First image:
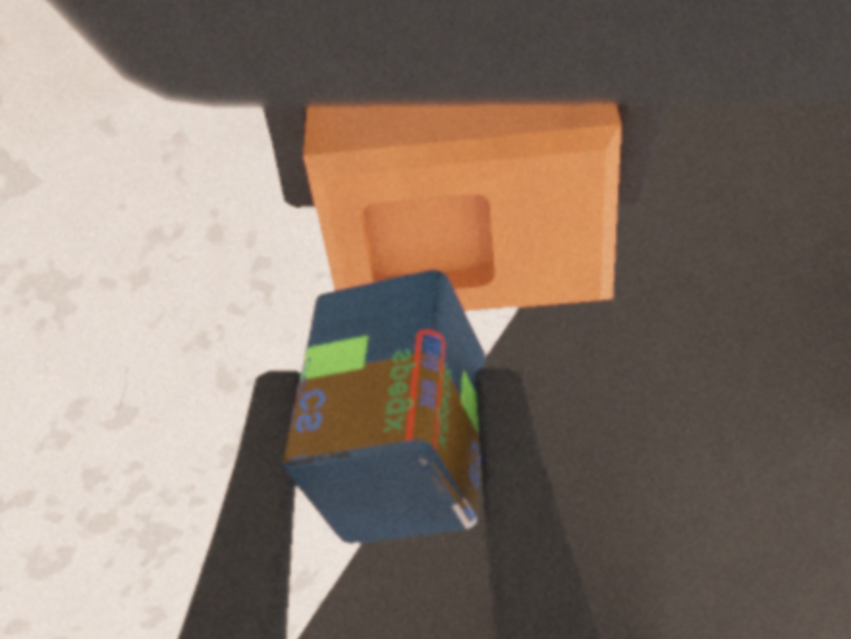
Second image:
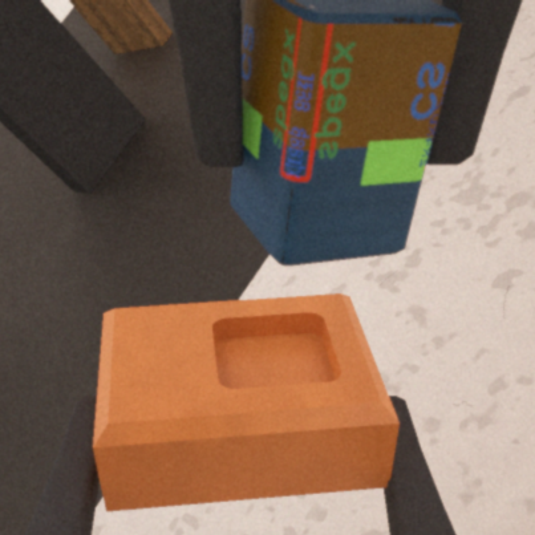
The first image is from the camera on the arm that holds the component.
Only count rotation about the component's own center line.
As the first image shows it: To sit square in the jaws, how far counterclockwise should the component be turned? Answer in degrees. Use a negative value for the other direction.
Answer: -22

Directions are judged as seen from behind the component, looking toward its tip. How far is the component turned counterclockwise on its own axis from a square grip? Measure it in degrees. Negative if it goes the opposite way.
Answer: +22
